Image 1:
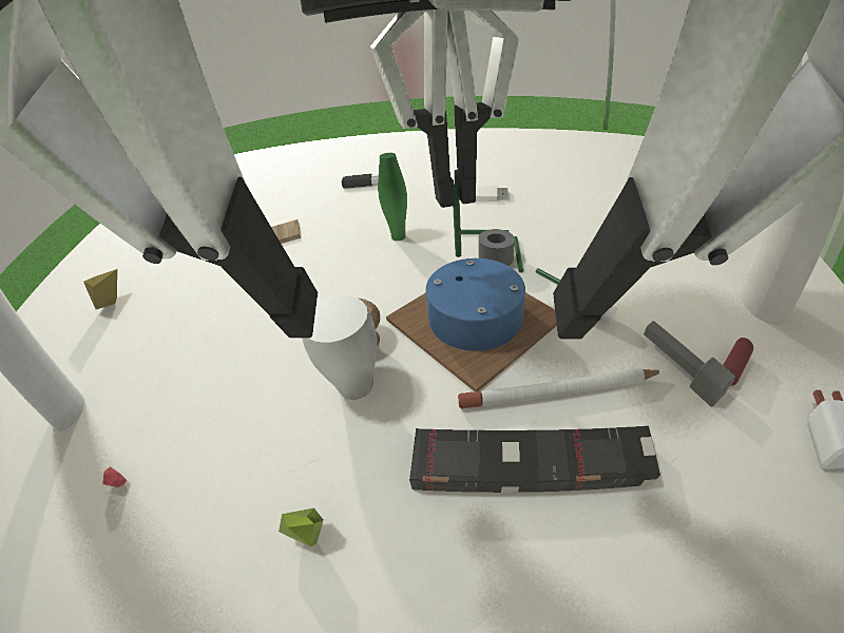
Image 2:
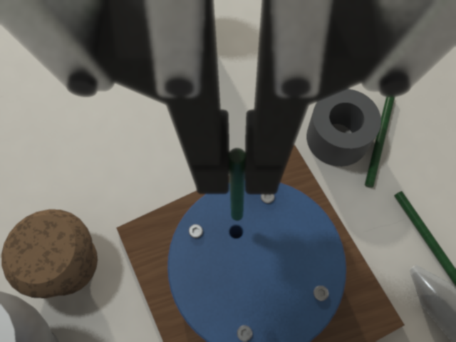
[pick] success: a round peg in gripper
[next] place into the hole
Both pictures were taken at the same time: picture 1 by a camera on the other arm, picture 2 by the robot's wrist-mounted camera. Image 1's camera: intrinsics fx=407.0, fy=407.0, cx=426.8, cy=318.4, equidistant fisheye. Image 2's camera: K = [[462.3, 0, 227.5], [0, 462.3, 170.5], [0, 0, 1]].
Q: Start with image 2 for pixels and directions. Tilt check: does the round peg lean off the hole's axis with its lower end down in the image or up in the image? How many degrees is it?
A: 0°
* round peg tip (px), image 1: (458, 255)
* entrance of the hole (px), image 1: (459, 278)
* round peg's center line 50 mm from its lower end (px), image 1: (455, 186)
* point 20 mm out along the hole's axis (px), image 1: (458, 254)
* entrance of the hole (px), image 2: (236, 231)
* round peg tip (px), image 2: (237, 215)
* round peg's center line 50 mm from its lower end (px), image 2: (237, 157)
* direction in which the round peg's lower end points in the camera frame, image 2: [0.02, 0.38, 0.93]
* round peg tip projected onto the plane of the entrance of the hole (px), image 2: (237, 228)
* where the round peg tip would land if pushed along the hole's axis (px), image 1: (459, 277)
